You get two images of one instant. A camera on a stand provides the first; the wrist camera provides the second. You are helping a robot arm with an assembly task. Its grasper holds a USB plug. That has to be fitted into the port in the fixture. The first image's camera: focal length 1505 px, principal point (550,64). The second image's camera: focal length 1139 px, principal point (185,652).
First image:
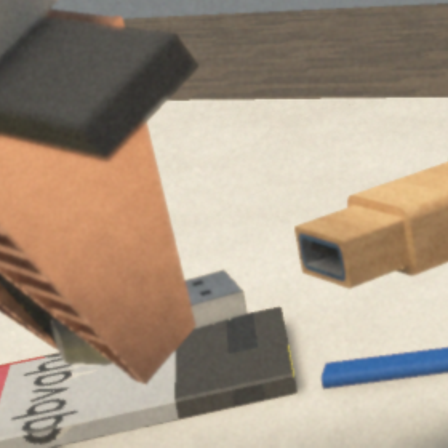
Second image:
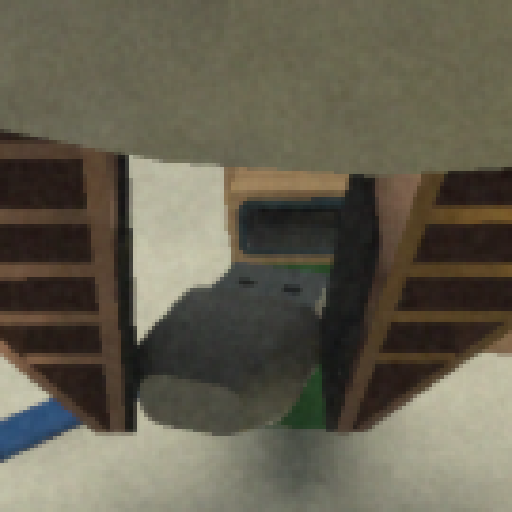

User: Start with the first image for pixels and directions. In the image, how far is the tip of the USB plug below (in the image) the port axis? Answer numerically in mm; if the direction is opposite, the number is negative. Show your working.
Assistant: Leading end at (236,291), port at (321,256)
Gap along the axis ≈ 17.3 mm
Pushed straight in, it lands at (320,259)
Its miss has a component of 2.1 px toward the bottom of the picture
Scale that way ≈ 5.57 px/mm
Offset = 2.1 / 5.57 = 0.4 mm
Answer: 0.4
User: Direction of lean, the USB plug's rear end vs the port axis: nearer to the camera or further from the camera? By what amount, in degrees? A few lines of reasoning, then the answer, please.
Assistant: If it were straight, the USB plug would be seen about 66° from end-on
It's seen about 79° from end-on
Its rear end leans 79 - 66 = 13° further from the camera, so its leading end points nearer to the camera
Answer: 13 degrees further
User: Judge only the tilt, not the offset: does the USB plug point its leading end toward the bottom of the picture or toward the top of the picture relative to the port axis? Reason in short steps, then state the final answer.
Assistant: Leading end at (236,291)
30 mm back along its center line: (59,340)
If it were straight, that would be at (71,352)
The difference has a component of 14.9 px toward the top of the picture
At about 6.16 px/mm, that's 14.9 / 6.16 = 2.4 mm
Its rear end leans asin(2.4 / 30) = 5° that way, so its leading end points toward the bottom of the picture
Answer: down
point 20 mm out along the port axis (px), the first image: (223,293)
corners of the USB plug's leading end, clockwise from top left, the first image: (224,268), (243,289), (247,314), (228,292)
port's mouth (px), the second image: (296,227)
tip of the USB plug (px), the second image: (283,286)
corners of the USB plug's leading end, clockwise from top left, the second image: (234,259), (336,274), (332,313), (233,297)
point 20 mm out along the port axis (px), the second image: (287,290)
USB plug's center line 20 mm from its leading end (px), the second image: (225,360)
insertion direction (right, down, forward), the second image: [0.13, -0.64, 0.76]
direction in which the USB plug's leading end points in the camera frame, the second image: [0.35, -0.61, 0.71]
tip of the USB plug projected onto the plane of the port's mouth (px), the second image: (291,232)
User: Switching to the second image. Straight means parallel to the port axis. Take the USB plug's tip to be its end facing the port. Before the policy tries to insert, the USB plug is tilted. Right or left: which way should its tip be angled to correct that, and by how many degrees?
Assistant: Left, 13 degrees
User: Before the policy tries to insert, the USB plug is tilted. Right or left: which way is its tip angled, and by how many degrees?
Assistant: Right, 13 degrees
